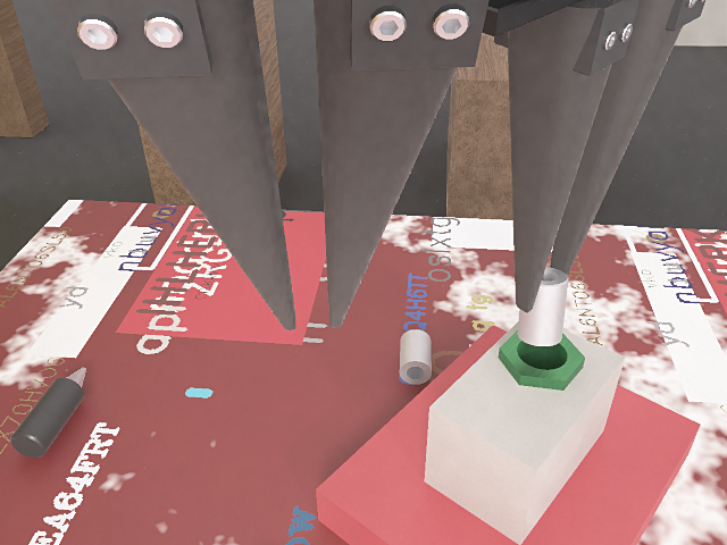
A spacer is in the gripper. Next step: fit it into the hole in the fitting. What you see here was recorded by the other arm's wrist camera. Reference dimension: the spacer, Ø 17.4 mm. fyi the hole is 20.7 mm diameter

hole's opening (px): [542, 352]
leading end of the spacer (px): [539, 335]
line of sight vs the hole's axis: 49°
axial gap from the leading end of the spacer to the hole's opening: 12 mm
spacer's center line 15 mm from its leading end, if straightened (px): [545, 306]
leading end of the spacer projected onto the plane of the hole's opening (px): [535, 357]
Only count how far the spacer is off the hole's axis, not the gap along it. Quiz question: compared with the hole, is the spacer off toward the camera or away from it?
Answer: Toward it
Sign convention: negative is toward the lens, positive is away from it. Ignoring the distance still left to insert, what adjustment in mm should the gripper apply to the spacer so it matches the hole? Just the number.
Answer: 4
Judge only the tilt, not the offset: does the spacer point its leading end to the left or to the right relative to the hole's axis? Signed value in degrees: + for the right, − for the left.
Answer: 4
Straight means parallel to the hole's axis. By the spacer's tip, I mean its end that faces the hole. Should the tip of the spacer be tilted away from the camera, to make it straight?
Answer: Yes
